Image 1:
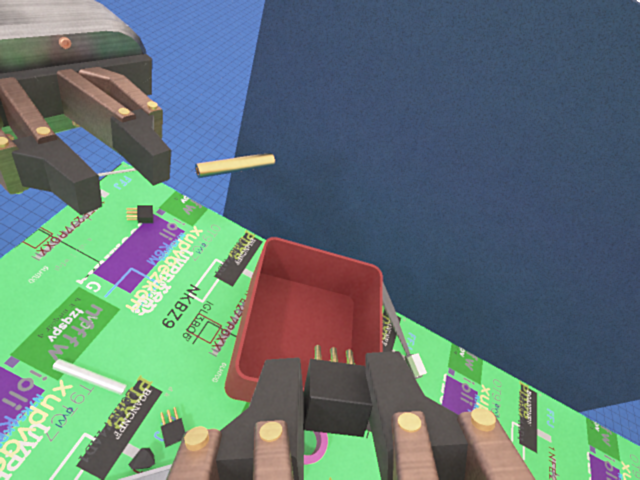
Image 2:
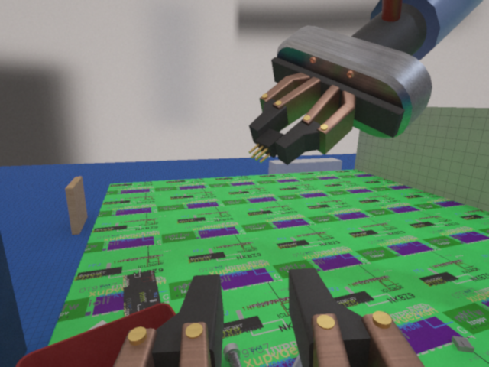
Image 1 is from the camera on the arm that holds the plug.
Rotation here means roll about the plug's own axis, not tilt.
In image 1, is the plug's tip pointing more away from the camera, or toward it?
Away
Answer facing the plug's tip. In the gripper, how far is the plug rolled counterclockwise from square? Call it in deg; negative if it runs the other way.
13
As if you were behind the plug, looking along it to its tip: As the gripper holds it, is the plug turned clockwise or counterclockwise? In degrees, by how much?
13° clockwise
